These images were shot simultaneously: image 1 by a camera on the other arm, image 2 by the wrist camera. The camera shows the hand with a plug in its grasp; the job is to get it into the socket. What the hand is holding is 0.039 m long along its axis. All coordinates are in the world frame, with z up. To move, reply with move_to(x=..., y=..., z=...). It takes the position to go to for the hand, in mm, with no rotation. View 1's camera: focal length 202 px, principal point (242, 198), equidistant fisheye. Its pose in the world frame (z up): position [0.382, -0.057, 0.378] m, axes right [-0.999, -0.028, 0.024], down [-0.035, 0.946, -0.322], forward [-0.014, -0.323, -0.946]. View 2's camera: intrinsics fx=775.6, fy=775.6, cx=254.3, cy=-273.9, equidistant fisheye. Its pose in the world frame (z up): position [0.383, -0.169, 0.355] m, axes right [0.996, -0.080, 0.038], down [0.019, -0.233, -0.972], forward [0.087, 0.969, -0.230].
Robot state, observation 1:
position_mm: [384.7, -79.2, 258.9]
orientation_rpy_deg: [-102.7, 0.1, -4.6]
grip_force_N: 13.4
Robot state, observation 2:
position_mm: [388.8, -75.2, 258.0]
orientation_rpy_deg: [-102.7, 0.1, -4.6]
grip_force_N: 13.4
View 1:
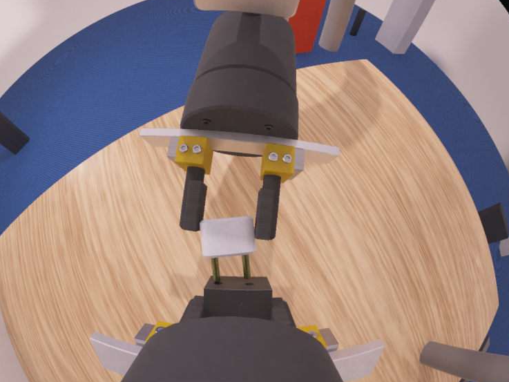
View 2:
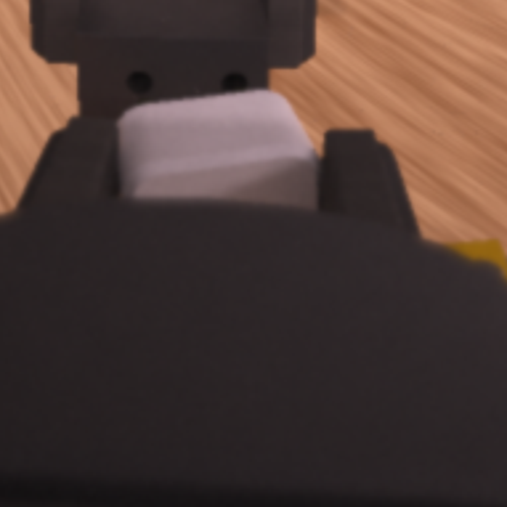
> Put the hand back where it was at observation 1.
move_to(x=384.7, y=-79.2, z=258.9)
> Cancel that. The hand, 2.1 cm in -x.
move_to(x=367.8, y=-75.2, z=258.0)
